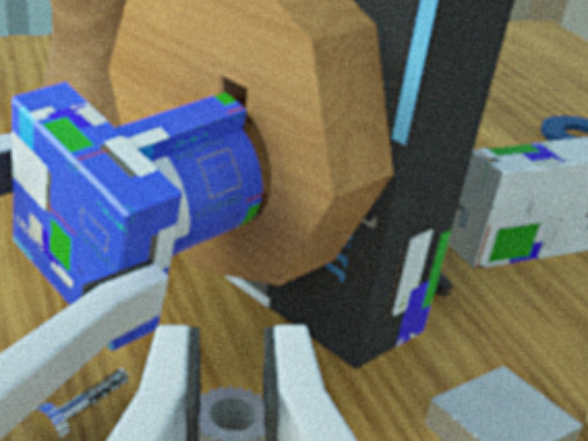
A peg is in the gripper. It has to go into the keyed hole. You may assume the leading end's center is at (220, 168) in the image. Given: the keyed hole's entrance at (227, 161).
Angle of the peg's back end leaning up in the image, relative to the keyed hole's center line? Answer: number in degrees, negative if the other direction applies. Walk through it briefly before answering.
Leading end at (220, 168)
50 mm back along its center line: (100, 215)
If it were straight, that would be at (98, 208)
The difference has a component of 7.2 px down in the image
At about 3.26 px/mm, that's 7.2 / 3.26 = 2.2 mm
Its back end leans asin(2.2 / 50) = 3° that way, so its leading end points up in the image
So: -3
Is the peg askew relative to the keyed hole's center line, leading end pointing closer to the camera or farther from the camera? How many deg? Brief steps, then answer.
Leading end at (220, 168)
50 mm back along its center line: (100, 215)
If it were straight, that would be at (98, 208)
The difference has a component of 0.9 px farther from the camera
At about 1.53 px/mm, that's 0.9 / 1.53 = 0.6 mm
Its back end leans asin(0.6 / 50) = 1° that way, so its leading end points closer to the camera
So: 1° closer
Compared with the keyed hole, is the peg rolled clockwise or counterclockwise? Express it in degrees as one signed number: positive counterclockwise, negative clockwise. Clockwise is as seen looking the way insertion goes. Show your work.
Across its leading end, its midline runs from (184, 135) to (259, 203)
Matched to the keyed hole, that would run from (183, 146) to (261, 192)
So it's rolled about 13° clockwise
So: -13
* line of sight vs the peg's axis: 54°
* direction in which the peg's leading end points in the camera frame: [0.75, -0.40, 0.53]
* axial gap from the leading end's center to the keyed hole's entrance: 3.8 mm
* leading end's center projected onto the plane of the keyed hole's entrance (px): (228, 165)
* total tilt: 3°
